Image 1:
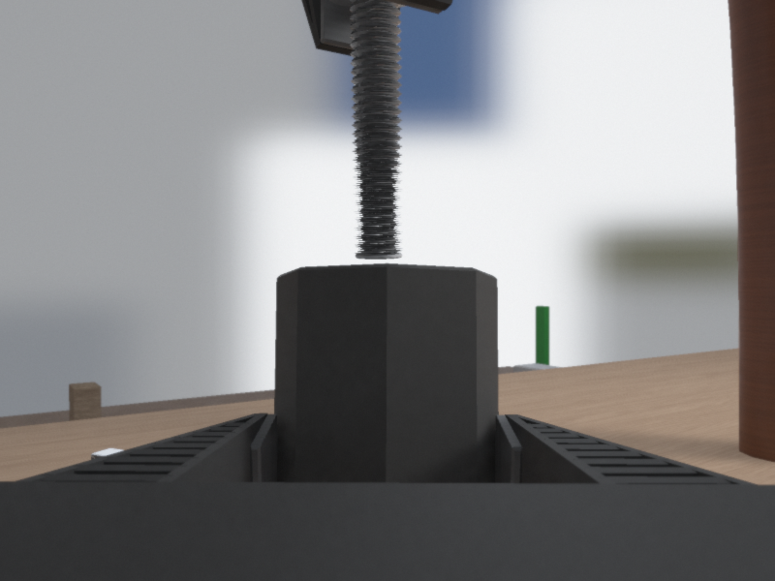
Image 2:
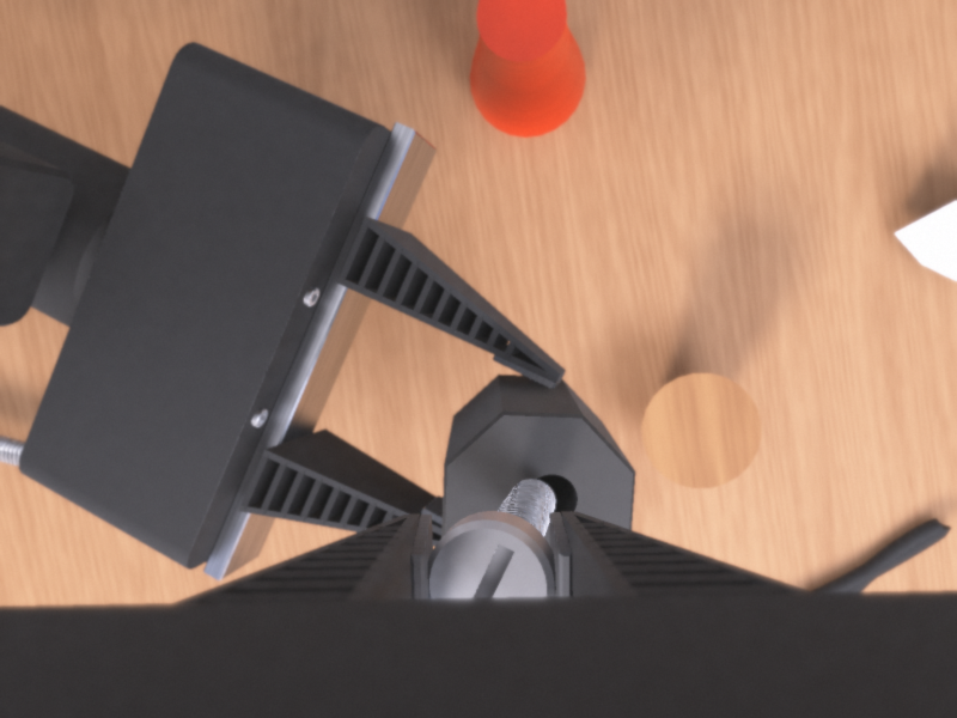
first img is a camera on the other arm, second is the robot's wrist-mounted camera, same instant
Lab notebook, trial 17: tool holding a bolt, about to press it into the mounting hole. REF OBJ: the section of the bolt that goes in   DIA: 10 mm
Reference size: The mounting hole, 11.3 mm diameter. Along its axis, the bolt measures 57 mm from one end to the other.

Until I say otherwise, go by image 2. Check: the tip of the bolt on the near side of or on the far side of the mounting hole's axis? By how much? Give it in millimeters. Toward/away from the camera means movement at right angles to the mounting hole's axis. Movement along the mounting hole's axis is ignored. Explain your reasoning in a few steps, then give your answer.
Image 2: leading end at (532, 500), mounting hole at (551, 499)
Image 1: leading end at (378, 257), mounting hole at (373, 275)
Let g be the gap along the axis, d the offset away from image 2's camera, and s the offset to the right in image 2
s ≈ -4.1 mm
In image 2 it looks -0.7 mm out along the axis: 0.32 g + 0.95 d + 0.03 s = -0.7
In image 1 it looks 3.7 mm out along the axis: 1.0 g - 0.06 d - 0.08 s = 3.7
Solving: g = 3.3 mm, d = -1.7 mm
So: 1.7 mm to the near side
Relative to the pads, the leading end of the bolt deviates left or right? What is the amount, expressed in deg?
10° right
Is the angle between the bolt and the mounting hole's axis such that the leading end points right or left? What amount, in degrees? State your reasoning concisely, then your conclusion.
Leading end at (532, 500)
50 mm back along its center line: (495, 572)
If it were straight, that would be at (552, 606)
The difference has a component of 48.3 px left
At about 6.63 px/mm, that's 48.3 / 6.63 = 7.3 mm
Its back end leans asin(7.3 / 50) = 8° that way, so its leading end points right
So: 8° right
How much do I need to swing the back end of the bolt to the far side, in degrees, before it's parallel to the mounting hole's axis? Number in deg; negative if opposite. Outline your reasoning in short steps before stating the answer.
Leading end at (532, 500)
50 mm back along its center line: (495, 572)
If it were straight, that would be at (552, 606)
The difference has a component of 42.1 px to the near side
At about 6.31 px/mm, that's 42.1 / 6.31 = 6.7 mm
Its back end leans asin(6.7 / 50) = 8° that way, so its leading end points to the far side
So: 8
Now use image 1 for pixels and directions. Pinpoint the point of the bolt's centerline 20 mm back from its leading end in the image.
(377, 156)
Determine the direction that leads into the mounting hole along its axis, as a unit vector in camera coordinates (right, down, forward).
[0.00, 1.00, -0.07]
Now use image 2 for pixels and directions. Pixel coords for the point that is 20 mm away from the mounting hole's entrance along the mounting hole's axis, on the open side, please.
(560, 532)
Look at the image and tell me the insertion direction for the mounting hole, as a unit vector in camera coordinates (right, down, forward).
[0.01, -0.14, 0.99]
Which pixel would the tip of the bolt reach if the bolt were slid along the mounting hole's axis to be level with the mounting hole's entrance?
(531, 496)
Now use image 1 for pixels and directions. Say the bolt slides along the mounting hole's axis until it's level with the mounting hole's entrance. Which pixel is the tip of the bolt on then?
(378, 274)
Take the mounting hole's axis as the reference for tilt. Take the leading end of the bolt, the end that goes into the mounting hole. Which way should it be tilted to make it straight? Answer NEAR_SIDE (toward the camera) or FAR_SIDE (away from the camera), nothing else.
NEAR_SIDE
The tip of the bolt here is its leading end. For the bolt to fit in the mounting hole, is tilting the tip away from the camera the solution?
No
